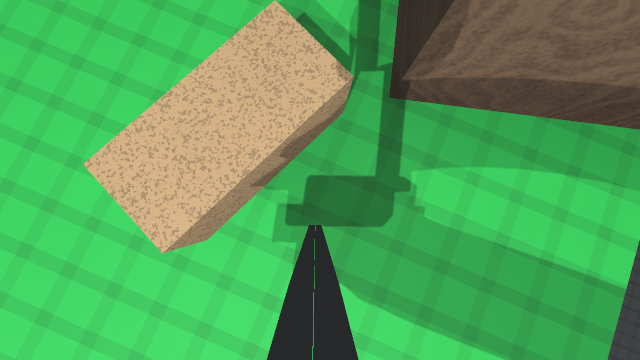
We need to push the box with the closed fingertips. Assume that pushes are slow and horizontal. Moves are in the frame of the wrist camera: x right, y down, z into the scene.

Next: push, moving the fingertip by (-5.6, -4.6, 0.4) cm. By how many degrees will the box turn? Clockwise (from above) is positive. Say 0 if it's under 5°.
26

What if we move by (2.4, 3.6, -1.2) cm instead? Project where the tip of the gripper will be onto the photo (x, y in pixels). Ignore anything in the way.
(361, 305)
